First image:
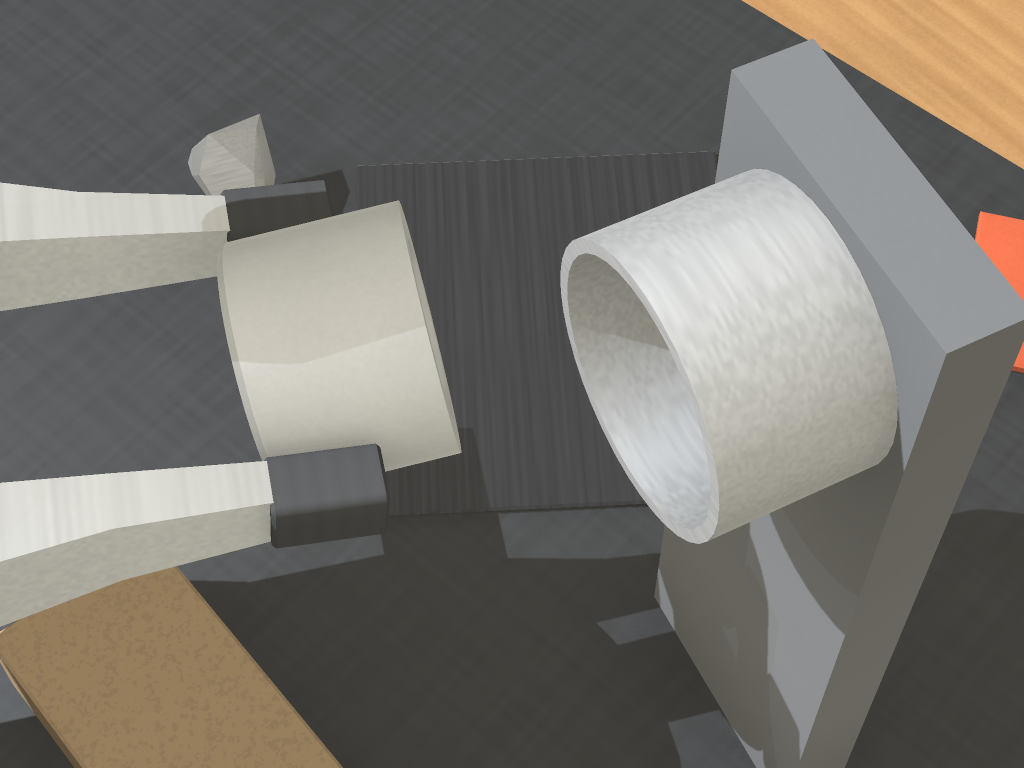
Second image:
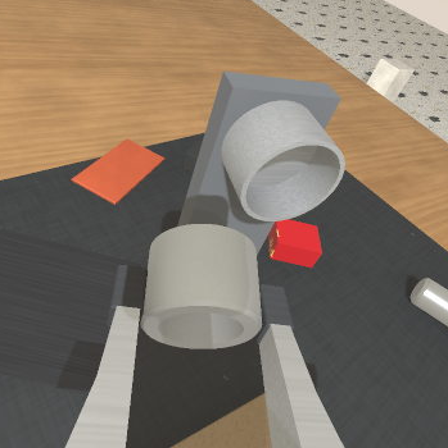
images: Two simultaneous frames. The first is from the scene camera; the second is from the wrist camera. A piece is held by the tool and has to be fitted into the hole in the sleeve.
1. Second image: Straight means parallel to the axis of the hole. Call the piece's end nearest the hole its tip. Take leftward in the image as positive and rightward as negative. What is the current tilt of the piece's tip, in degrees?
-16°
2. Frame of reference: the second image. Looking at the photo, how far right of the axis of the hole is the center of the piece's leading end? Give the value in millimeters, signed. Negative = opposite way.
-38
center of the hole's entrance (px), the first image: (635, 392)
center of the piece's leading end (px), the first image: (430, 326)
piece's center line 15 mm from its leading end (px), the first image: (323, 353)
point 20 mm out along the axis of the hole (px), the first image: (485, 456)
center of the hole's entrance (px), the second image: (293, 184)
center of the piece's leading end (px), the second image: (203, 254)
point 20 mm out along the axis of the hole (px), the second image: (319, 227)
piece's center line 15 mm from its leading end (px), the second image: (202, 297)
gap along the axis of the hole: 13 mm
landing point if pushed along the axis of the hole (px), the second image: (194, 225)
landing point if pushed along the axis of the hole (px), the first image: (514, 292)
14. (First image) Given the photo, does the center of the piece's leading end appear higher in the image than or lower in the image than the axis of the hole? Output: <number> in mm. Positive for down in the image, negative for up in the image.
-18
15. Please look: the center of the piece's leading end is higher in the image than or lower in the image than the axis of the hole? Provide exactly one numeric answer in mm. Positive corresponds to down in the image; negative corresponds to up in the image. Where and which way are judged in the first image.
-18
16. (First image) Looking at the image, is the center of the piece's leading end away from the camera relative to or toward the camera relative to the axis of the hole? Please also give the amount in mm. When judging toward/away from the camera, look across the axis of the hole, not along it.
away, 34 mm
